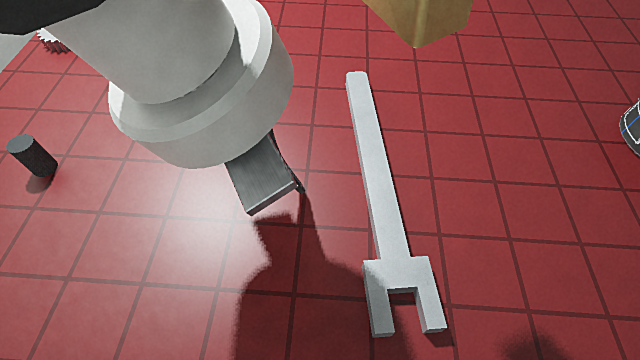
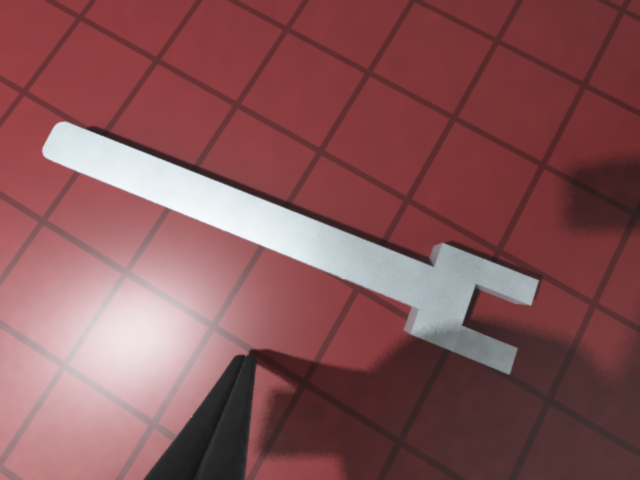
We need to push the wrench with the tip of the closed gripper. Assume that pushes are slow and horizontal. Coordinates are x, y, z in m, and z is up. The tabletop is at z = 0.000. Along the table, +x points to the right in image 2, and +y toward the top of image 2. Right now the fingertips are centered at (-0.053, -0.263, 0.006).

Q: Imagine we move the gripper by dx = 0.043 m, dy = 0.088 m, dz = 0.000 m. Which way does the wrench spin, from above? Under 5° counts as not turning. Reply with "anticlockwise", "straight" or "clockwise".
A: anticlockwise

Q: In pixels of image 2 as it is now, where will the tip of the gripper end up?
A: (340, 170)
